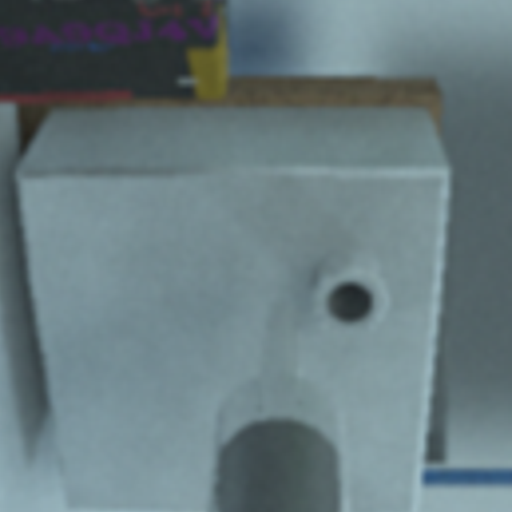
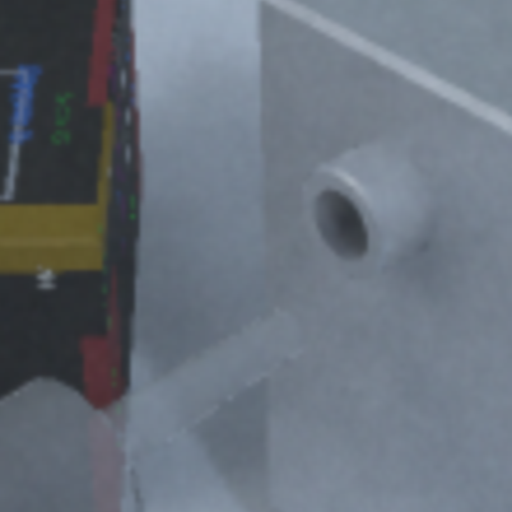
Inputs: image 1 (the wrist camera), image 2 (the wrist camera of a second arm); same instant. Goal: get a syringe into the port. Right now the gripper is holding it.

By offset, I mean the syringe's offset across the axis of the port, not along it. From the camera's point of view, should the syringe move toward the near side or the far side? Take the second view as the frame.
Toward the near side.
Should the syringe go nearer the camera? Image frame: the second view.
Yes
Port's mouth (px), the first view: (349, 302)
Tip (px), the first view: (282, 313)
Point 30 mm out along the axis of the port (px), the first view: (362, 442)
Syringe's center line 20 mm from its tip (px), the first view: (280, 409)
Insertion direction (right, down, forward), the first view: [0.04, -0.54, 0.84]
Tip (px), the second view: (288, 330)
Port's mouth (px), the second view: (340, 225)
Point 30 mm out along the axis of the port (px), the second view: (50, 386)
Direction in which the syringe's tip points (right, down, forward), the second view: [0.67, -0.44, 0.59]
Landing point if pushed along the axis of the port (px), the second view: (330, 306)
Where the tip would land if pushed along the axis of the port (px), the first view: (282, 294)
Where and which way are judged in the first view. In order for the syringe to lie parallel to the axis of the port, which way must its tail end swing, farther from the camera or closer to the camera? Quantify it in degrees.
2° closer
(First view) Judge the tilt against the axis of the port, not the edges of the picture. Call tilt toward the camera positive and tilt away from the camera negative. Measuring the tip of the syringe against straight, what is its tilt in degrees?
+2°
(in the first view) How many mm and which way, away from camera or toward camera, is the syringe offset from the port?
1.7 mm toward the camera.
